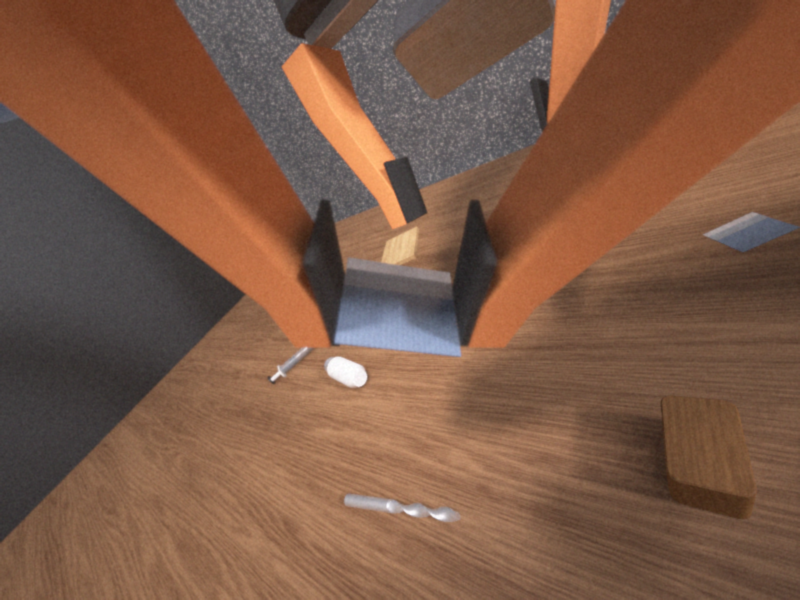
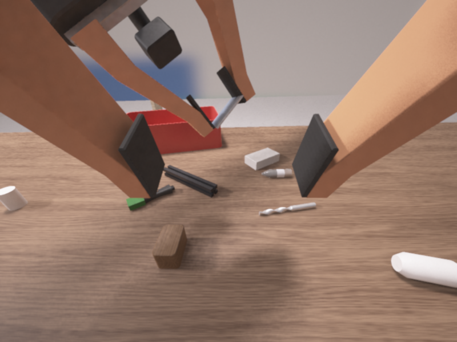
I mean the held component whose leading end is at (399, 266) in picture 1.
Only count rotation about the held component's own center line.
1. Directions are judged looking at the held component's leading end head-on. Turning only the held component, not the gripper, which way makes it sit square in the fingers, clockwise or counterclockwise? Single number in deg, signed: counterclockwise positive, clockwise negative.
-12
